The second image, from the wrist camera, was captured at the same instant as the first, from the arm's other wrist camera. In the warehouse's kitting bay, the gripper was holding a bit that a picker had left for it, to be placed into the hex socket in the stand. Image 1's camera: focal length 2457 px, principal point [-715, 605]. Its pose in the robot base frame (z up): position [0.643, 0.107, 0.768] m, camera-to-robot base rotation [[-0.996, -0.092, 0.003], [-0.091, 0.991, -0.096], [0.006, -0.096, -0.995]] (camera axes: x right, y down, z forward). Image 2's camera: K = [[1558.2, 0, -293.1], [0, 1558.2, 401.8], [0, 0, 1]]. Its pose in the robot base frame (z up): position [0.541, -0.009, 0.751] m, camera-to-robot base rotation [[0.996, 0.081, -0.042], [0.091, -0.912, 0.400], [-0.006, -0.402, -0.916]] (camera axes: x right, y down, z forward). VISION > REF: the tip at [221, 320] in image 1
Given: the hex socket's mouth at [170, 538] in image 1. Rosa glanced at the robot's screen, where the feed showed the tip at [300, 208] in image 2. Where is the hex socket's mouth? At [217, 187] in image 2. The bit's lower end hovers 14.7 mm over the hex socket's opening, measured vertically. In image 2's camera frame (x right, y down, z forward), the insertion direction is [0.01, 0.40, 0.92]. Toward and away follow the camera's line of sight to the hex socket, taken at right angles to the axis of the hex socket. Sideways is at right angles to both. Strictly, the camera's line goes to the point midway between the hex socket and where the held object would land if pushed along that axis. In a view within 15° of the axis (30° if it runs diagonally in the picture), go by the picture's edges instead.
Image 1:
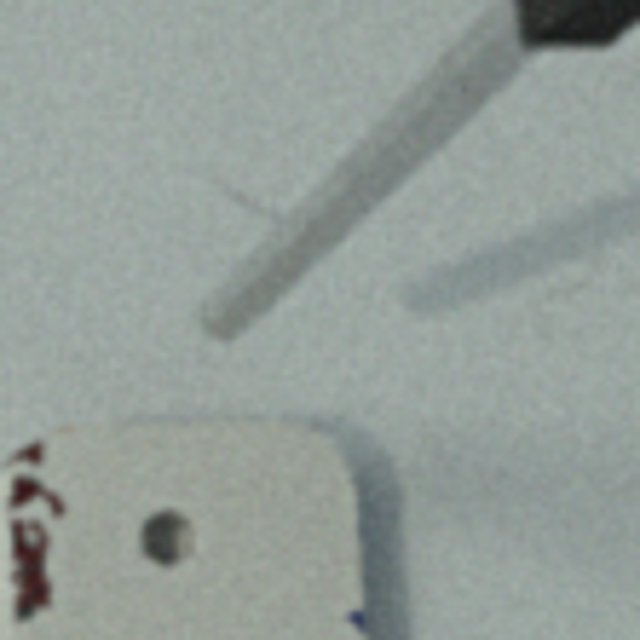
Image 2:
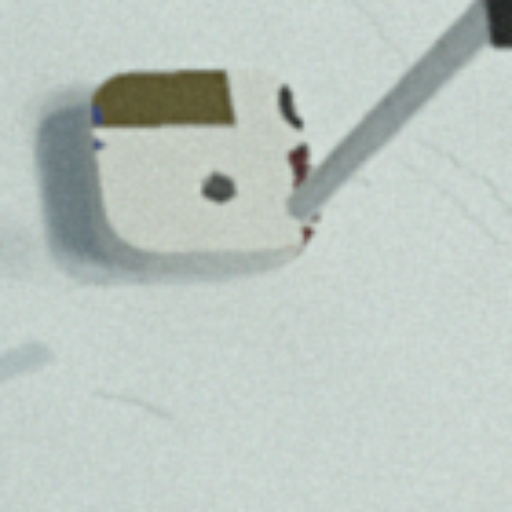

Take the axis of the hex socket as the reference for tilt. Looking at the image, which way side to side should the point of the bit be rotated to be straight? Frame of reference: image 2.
Right

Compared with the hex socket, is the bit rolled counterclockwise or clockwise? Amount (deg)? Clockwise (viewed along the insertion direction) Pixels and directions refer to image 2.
Hard to tell from this view: probably between 23.0 degrees clockwise and 6.0 degrees counterclockwise. I'd look again from closer, or from another side.

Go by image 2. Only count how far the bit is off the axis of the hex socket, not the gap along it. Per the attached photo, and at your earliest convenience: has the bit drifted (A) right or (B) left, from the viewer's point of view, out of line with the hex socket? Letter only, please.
A

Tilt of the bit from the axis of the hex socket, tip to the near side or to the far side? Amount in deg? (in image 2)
far side, 7.4 degrees

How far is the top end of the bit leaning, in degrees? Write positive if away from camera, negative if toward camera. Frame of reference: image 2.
-7.4°

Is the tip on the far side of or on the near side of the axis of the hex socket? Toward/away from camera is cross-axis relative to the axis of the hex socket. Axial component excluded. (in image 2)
near side

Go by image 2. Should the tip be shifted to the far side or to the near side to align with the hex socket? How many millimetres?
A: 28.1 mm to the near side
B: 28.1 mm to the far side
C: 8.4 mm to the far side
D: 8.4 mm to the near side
C

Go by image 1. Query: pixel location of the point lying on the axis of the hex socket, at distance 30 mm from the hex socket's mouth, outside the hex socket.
[375, 469]

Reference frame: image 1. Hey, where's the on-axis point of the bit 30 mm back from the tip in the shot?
[452, 92]

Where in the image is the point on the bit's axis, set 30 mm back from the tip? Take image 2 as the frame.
[445, 60]

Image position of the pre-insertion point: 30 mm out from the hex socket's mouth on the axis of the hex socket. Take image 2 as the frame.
[317, 8]

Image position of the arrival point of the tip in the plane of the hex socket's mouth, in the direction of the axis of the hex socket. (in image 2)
[251, 281]

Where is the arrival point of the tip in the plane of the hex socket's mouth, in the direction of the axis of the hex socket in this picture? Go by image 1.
[135, 367]
